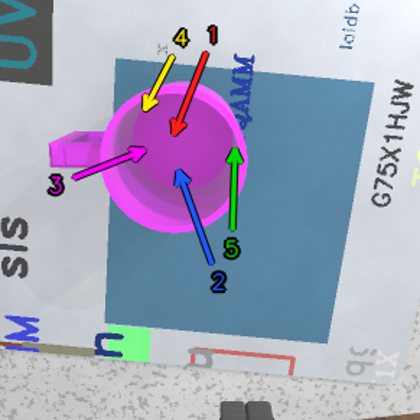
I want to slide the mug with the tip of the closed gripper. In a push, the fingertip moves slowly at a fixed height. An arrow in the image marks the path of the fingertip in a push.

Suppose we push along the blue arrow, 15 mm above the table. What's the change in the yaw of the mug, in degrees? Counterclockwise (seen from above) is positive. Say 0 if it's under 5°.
0
